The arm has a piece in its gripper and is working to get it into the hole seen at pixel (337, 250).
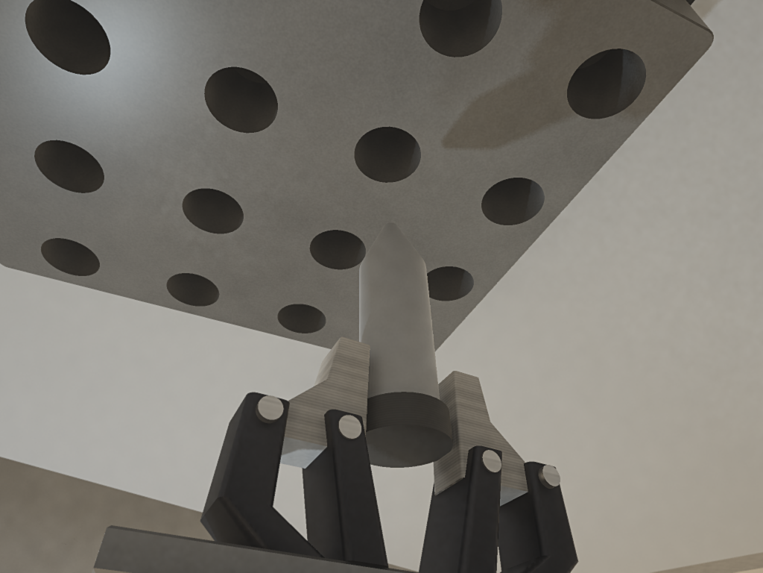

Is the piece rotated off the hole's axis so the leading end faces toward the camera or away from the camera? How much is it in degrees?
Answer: Toward, 1 deg
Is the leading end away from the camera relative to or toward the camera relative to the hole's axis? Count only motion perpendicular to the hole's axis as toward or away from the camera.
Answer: Toward
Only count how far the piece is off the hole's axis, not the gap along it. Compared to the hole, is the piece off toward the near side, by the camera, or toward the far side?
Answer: Toward the near side, 36.5 mm.
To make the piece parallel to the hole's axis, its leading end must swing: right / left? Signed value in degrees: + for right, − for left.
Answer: 3
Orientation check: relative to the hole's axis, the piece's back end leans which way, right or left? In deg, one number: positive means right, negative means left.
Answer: 3
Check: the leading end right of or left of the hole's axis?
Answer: Right
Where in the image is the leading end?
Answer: (390, 228)
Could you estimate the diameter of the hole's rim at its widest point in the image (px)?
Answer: 56 px
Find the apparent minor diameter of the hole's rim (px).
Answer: 39 px
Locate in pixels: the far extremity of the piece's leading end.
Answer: (390, 234)
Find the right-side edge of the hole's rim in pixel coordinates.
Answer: (365, 252)
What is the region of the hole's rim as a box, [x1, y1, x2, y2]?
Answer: [309, 229, 365, 269]
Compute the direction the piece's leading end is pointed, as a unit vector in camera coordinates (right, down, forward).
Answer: [-0.02, -0.77, 0.64]
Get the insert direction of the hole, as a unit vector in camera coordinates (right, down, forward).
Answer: [0.02, -0.76, 0.65]
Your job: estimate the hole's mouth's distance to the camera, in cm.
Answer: 19.9 cm
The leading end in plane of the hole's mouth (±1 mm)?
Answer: No
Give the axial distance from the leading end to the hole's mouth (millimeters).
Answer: 25.6 mm
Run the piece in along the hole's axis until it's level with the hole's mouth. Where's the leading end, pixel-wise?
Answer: (391, 172)
